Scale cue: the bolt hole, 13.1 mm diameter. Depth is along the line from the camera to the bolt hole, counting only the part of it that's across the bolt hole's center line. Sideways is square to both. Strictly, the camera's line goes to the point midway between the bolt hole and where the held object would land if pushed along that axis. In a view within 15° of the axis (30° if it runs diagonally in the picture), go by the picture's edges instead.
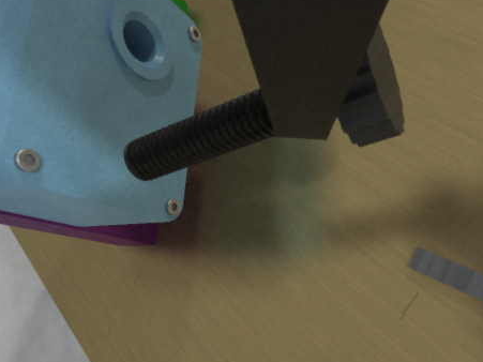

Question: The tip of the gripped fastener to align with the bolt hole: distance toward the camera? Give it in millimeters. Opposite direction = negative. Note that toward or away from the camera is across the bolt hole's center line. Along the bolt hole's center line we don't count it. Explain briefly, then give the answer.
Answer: Tip at [140, 161], bolt hole at [144, 40]
Gap along the axis ≈ 10.8 mm
Pushed straight in, it lands at [114, 165]
Its miss has a component of 73.7 px toward the camera
Scale that way ≈ 2.48 px/mm
Offset = 73.7 / 2.48 = 29.7 mm
So: -29.7

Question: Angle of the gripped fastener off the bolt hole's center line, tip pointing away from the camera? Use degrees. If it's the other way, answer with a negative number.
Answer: -6

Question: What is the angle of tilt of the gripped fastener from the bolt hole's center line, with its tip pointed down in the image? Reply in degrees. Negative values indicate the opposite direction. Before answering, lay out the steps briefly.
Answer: Tip at [140, 161]
50 mm back along its center line: [294, 101]
If it were straight, that would be at [296, 137]
The difference has a component of 32.1 px up in the image
At about 4.48 px/mm, that's 32.1 / 4.48 = 7.2 mm
Its tail end leans asin(7.2 / 50) = 8° that way, so its tip points down in the image
So: 8
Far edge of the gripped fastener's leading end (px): [152, 155]
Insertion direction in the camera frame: [-0.89, 0.04, 0.46]
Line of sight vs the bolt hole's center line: 48°
